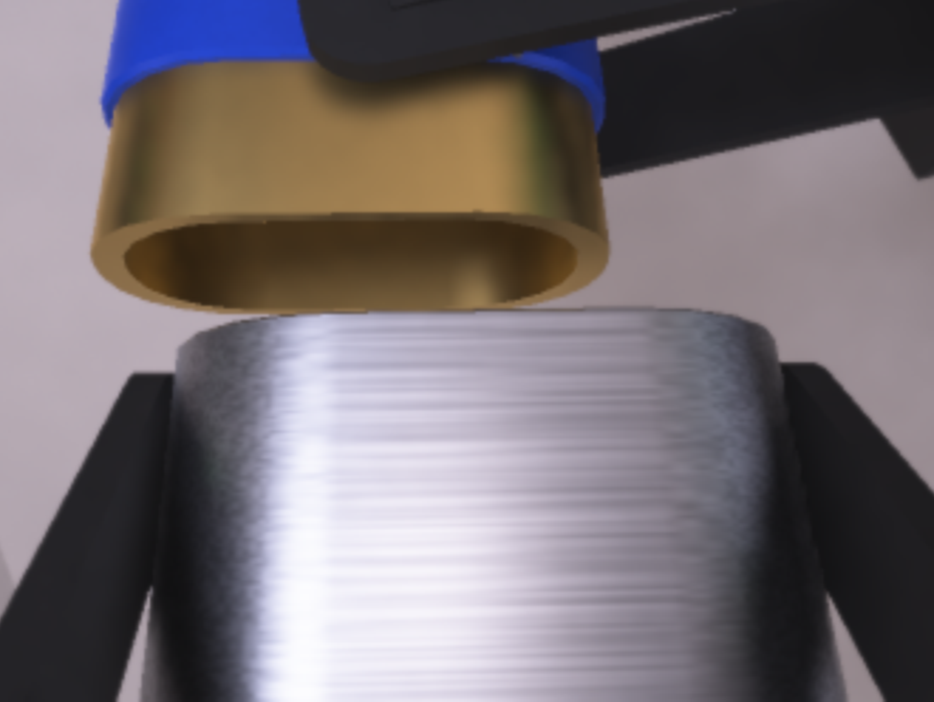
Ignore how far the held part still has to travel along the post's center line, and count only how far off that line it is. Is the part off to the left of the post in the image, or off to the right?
It's off to the right.

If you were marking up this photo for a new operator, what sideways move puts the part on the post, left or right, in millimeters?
Left, 11.4 mm

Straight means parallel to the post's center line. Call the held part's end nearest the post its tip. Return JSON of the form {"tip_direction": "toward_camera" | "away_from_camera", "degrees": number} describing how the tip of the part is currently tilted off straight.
{"tip_direction": "toward_camera", "degrees": 1.6}

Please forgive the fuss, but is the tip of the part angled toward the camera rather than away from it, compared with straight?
Yes
